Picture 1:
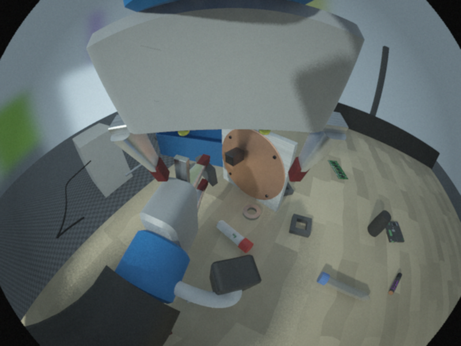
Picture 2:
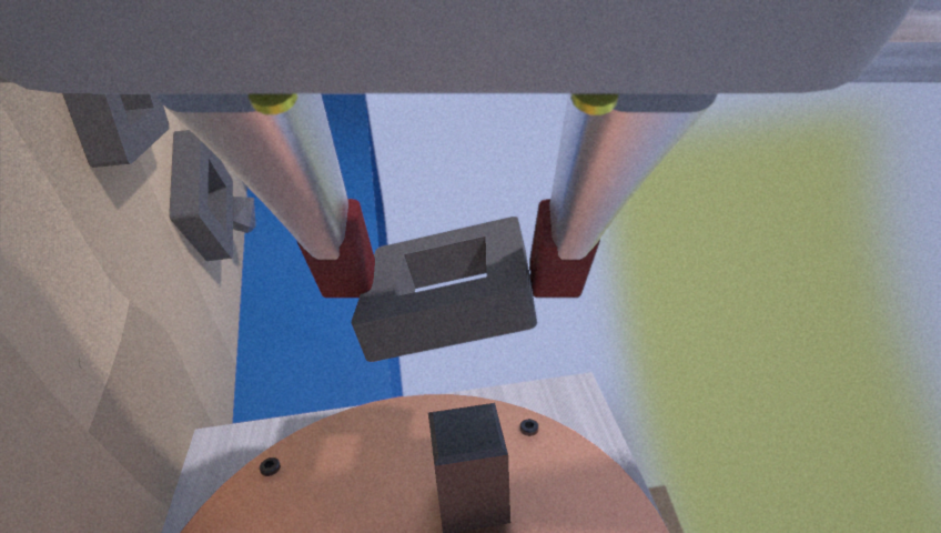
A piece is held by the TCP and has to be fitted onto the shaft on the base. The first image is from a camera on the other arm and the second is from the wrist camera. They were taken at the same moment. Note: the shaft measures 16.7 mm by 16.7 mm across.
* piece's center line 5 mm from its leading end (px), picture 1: [206, 171]
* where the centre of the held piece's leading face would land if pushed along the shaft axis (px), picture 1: [226, 159]
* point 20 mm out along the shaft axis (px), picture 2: [460, 362]
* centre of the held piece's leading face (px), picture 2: [453, 301]
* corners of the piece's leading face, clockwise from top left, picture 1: [200, 154], [215, 168], [218, 183], [204, 169]
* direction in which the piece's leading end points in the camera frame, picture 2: [0.25, 0.87, 0.44]
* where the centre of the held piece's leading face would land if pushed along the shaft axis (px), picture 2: [463, 417]
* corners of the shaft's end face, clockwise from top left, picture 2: [432, 411], [490, 403], [501, 447], [438, 457]
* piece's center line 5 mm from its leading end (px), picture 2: [447, 280]

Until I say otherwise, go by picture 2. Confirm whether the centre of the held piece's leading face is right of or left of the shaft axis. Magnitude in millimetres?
left, 0.4 mm

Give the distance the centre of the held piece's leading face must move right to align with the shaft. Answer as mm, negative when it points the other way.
0.4

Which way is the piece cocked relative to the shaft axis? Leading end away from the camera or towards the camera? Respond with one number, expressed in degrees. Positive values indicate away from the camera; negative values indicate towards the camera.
-5

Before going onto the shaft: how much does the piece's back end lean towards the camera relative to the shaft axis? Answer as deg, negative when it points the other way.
-5
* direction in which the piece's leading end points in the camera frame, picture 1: [0.75, -0.54, 0.39]
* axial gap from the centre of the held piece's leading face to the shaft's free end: 33.7 mm
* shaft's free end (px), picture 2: [466, 428]
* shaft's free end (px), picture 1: [228, 159]

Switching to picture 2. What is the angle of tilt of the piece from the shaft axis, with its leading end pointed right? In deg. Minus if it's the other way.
11
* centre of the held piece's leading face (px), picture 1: [209, 169]
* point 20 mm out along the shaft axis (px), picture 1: [218, 165]

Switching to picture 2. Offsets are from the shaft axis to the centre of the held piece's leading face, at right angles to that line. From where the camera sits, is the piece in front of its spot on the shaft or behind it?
behind

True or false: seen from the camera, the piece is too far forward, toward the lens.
False

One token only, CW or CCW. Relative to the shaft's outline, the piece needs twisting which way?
CCW

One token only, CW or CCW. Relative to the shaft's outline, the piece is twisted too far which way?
CW

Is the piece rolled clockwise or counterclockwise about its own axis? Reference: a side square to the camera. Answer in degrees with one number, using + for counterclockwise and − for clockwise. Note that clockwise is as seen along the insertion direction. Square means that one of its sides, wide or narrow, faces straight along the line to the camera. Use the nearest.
-11

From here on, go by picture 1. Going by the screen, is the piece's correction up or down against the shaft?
The correction is down on the screen.

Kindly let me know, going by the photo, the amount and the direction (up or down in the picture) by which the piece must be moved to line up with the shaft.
Down, 2.4 mm
